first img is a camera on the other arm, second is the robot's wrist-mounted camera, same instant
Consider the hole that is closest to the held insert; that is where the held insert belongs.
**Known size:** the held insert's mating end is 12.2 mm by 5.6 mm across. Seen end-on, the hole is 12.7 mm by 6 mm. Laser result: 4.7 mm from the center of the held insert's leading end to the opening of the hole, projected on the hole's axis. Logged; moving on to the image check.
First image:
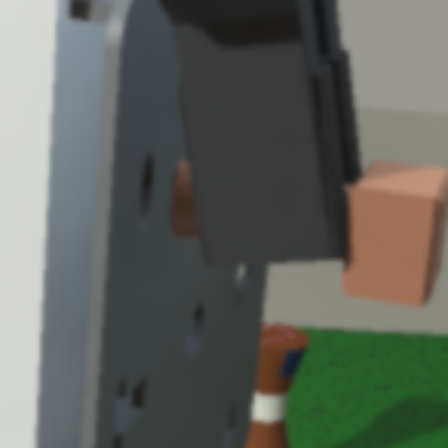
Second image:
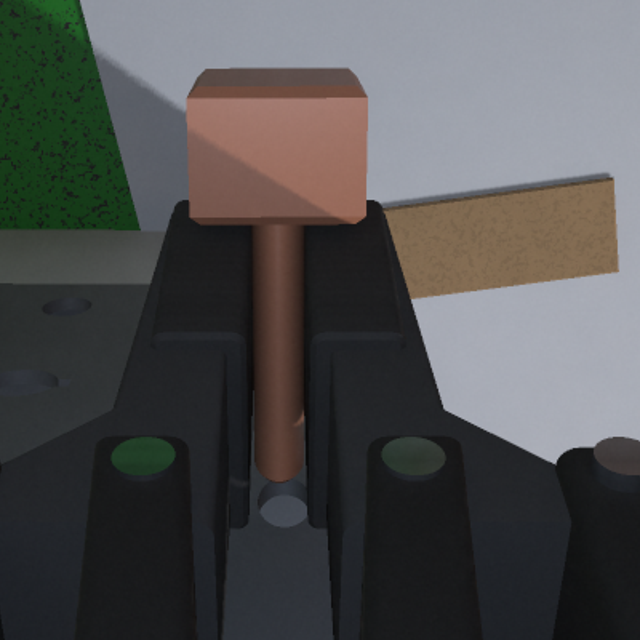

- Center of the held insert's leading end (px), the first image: (175, 198)
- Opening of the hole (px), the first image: (146, 191)
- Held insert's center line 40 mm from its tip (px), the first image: (426, 235)
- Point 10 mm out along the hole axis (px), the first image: (206, 201)
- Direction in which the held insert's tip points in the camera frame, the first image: [-0.97, -0.15, 0.20]
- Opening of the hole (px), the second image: (284, 501)
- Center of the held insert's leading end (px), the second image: (279, 461)
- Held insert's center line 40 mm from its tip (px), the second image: (277, 100)
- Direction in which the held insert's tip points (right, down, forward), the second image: [0.01, 0.95, 0.33]
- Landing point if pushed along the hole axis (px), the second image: (279, 499)
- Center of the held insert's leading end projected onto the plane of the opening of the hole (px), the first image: (147, 193)
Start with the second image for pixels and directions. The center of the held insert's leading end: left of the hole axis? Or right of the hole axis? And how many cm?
Left, 0.06 cm
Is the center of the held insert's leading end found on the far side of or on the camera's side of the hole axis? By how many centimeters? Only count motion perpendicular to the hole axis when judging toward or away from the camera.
Far side, 0.05 cm
